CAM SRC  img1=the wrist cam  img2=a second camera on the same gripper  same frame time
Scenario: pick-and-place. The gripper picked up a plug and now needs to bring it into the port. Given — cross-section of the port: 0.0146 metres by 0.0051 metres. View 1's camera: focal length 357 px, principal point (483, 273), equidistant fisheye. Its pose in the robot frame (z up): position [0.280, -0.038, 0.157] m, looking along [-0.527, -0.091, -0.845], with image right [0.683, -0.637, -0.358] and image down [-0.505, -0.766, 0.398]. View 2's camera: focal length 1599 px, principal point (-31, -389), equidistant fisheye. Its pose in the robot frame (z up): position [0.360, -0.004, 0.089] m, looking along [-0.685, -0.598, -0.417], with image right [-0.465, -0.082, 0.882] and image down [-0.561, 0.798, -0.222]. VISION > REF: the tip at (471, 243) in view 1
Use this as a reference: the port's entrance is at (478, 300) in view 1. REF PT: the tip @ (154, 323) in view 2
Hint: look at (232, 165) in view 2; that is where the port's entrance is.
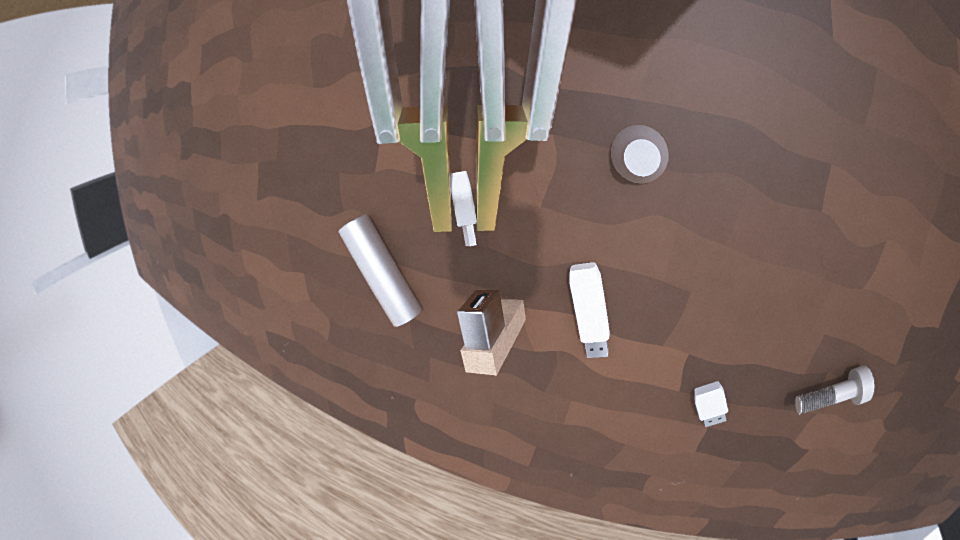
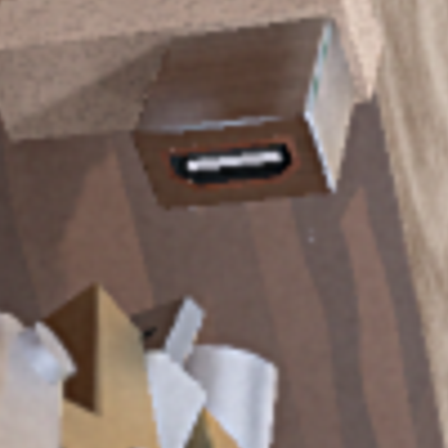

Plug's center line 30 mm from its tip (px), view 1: (459, 174)
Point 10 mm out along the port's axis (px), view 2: (214, 222)
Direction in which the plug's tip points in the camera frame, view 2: [0.41, -0.44, 0.80]
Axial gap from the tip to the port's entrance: 25.5 mm
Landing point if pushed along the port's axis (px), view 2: (205, 168)
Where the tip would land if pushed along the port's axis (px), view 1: (481, 296)
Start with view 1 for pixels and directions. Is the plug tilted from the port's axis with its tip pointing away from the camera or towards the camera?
Towards
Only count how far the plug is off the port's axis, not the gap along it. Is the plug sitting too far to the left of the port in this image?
No
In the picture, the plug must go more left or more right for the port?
More left
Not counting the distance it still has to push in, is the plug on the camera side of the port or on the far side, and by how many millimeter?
On the far side, 3.0 mm.
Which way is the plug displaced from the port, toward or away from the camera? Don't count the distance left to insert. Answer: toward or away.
away
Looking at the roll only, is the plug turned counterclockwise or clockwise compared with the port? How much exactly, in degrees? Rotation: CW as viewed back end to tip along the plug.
Counterclockwise, 24°
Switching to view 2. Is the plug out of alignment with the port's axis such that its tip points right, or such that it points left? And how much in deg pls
Right, 5°
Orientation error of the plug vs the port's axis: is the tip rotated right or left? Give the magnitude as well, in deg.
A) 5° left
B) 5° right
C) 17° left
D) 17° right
B
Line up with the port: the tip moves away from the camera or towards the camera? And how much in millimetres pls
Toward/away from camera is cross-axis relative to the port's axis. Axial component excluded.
Towards, 1.7 mm
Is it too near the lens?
No
